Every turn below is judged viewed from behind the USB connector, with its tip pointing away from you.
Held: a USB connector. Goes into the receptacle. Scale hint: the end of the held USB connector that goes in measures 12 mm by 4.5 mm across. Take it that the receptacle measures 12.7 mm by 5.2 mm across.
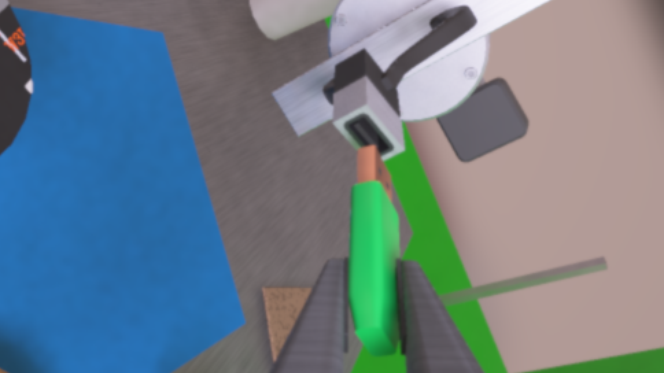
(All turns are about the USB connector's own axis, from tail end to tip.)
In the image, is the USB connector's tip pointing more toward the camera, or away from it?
away
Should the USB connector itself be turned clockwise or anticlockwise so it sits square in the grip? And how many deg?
21 degrees clockwise
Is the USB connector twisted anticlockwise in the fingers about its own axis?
yes
